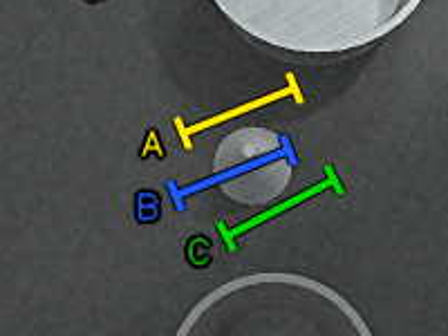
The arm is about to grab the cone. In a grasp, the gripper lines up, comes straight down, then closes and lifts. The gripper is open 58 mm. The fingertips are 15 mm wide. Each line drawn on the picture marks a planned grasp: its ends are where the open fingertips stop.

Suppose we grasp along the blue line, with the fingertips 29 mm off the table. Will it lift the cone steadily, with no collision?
Yes.
